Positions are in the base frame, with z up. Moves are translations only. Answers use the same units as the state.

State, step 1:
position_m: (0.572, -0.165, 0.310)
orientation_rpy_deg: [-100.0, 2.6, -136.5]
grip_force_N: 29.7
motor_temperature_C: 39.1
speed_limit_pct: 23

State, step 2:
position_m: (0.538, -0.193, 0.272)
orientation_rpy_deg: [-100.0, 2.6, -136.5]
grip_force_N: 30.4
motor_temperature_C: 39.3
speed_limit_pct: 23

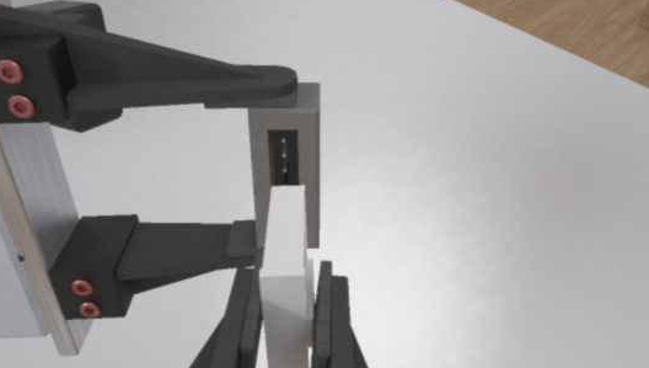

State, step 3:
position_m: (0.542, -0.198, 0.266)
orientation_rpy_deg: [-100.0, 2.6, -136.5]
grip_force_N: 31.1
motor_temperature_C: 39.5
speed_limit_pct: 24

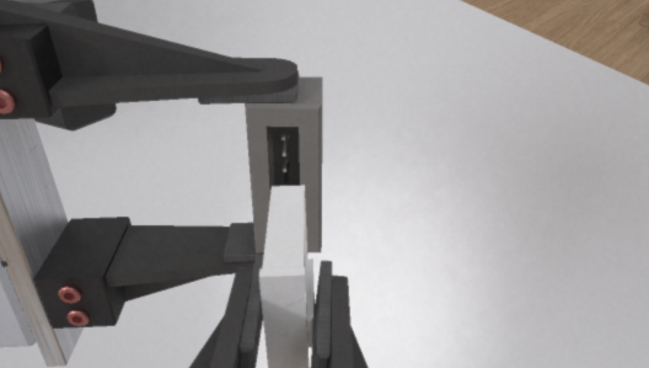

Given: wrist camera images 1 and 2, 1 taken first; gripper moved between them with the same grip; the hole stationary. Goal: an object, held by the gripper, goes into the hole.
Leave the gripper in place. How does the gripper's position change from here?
(0.000, 0.000, 0.000)
